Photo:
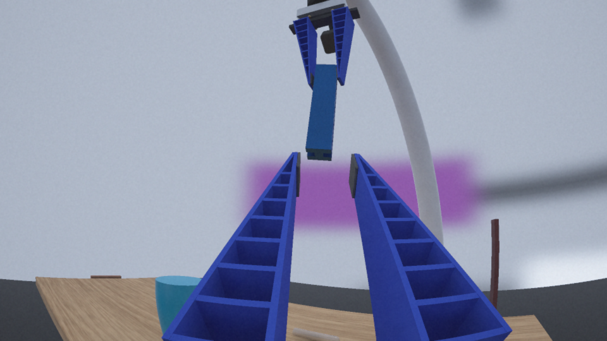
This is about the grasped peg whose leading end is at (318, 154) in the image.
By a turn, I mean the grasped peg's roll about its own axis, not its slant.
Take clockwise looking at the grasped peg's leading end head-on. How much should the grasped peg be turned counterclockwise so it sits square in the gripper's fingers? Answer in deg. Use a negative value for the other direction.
16.7
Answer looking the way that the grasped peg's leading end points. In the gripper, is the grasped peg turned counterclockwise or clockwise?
Counterclockwise
